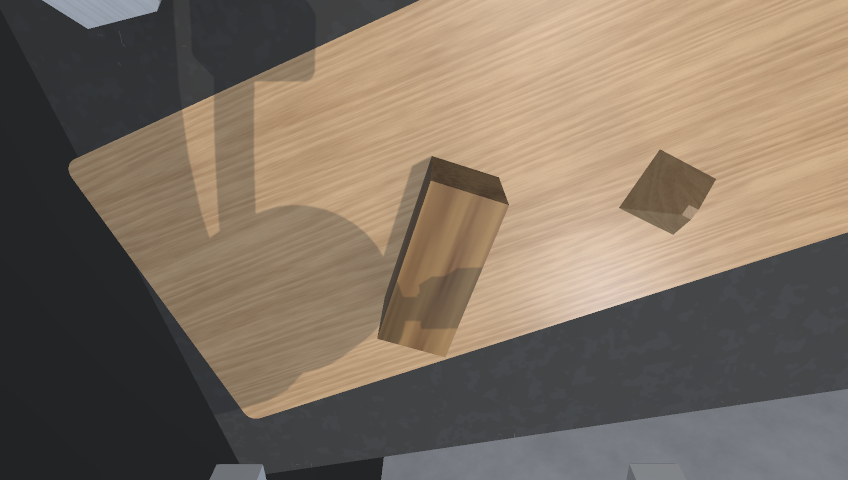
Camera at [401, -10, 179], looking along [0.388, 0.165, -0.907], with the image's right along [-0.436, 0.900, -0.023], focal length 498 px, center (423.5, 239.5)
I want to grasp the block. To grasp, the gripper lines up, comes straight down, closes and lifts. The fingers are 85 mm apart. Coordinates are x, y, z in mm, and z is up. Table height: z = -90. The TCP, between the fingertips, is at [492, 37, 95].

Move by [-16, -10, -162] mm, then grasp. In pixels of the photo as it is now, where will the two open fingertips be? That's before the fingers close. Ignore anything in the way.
[355, 187] and [519, 184]

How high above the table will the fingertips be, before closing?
23 mm

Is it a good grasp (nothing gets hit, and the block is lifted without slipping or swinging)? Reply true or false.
true
